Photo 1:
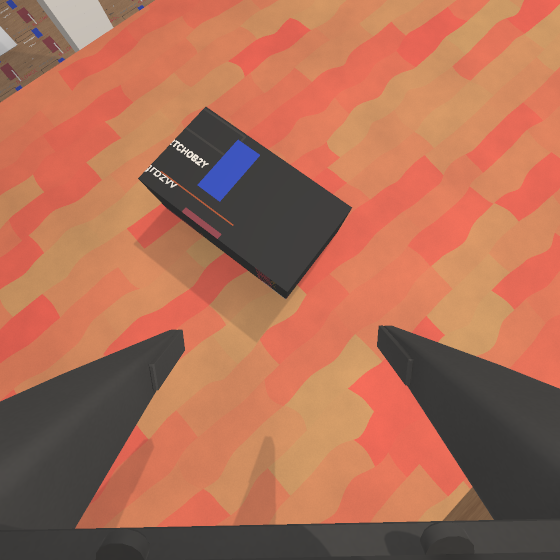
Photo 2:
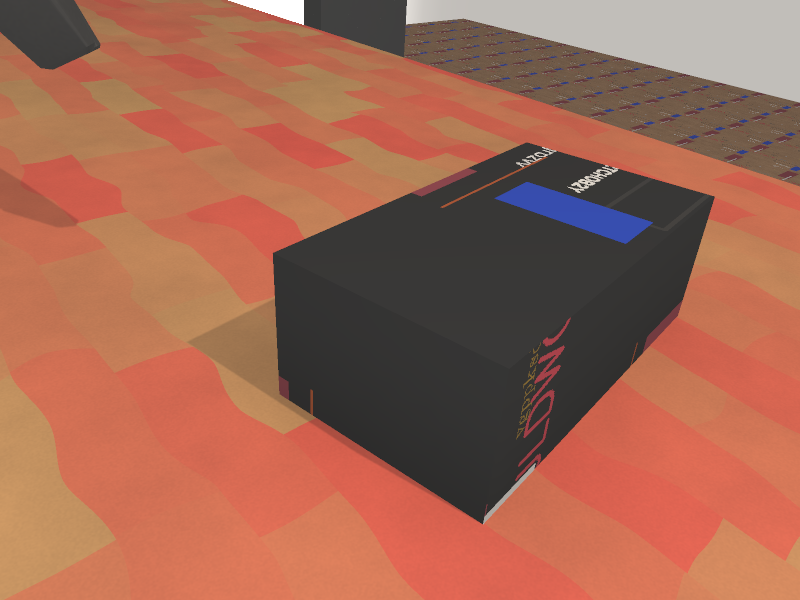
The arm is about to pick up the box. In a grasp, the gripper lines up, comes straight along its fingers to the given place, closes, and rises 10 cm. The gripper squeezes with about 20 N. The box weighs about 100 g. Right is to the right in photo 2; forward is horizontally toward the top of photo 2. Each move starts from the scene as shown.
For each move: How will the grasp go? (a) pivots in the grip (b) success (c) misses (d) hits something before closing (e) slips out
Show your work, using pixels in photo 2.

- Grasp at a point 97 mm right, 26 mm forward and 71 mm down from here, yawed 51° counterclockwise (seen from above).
Open fingertips: [426, 226] and [644, 312]
Their height above the table: 30 mm
Way in: clear.
The fingers overlap it by 20 mm from their tips.
Width at the pads: 70 mm
Once gripped, the pads press on it head-on.
Weight: about 100 g
Center of mass: [509, 289]
The pads can hold that.
Answer: b

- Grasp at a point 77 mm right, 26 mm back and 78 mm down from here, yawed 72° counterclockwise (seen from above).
Open fingertips: [329, 350] and [630, 425]
Their height above the table: 23 mm
Way in: a finger hits the box at [323, 299].
Answer: d

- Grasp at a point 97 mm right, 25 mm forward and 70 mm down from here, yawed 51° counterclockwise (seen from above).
Open fingertips: [424, 223] and [643, 309]
Their height above the table: 31 mm
Way in: clear.
The fingers overlap it by 19 mm from their tips.
Width at the pads: 70 mm
Once gripped, the pads press on it head-on.
Weight: about 100 g
Center of mass: [509, 289]
The pads can hold that.
Answer: b

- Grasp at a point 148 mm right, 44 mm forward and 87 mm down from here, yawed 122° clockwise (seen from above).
Open fingertips: [551, 254] and [777, 323]
Their height above the table: 14 mm
Way in: a finger hits the box at [573, 156].
Answer: d

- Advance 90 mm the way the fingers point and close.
Open fingertips: [307, 425] and [337, 267]
Their height above the table: 19 mm
Way in: clear.
The fingers overlap it by 30 mm from their tips.
They meet a corner or a slope.
That's too steep for friction to hold.
Answer: e

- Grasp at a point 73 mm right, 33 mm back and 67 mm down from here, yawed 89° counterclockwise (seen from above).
Open fingertips: [297, 356] and [628, 376]
Their height above the table: 34 mm
Way in: clear.
The fingers overlap it by 16 mm from their tips.
They meet a corner or a slope.
That's too steep for friction to hold.
Answer: e
